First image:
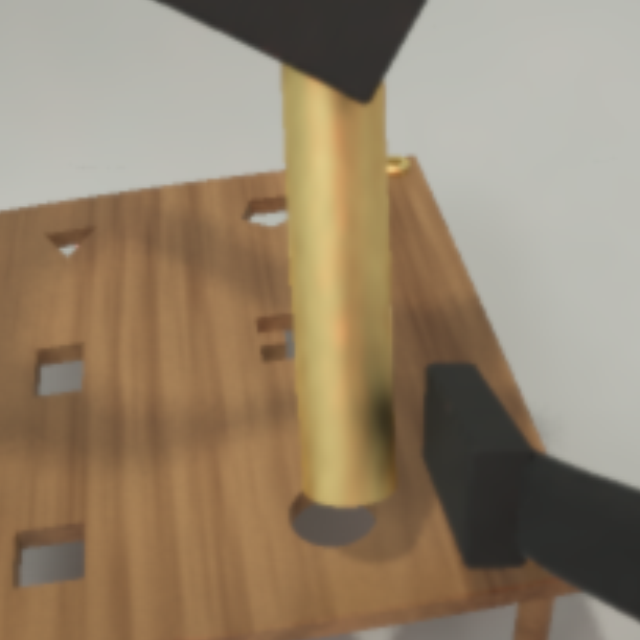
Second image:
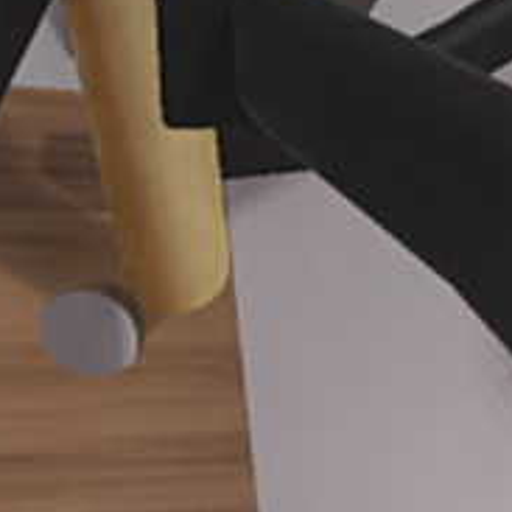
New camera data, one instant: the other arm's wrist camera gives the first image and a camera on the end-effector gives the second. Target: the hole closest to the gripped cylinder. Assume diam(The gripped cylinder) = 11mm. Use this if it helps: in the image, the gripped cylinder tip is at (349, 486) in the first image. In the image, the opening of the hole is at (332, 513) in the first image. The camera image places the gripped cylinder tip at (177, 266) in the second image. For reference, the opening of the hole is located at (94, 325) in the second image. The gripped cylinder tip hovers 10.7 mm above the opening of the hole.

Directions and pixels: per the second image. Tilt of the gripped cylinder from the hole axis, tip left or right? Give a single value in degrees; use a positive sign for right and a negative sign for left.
+22
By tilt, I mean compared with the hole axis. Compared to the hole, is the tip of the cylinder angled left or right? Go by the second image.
Right.
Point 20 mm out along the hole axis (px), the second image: (148, 236)
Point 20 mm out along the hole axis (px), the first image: (323, 396)
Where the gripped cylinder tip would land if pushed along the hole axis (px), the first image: (353, 546)
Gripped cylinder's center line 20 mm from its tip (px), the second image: (159, 163)
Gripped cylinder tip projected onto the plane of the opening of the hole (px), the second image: (148, 311)
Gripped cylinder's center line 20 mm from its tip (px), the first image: (342, 322)
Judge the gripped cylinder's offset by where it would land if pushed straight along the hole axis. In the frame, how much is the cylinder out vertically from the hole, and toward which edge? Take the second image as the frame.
3.0 mm, toward the top edge
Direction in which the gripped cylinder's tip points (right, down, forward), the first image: [0.02, 0.93, 0.36]
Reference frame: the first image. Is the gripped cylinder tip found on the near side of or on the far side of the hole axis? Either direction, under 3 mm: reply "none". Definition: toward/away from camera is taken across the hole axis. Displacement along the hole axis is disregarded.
Near side
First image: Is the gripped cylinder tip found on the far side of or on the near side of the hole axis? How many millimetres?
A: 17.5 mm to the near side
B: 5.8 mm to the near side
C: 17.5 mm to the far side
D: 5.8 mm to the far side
B
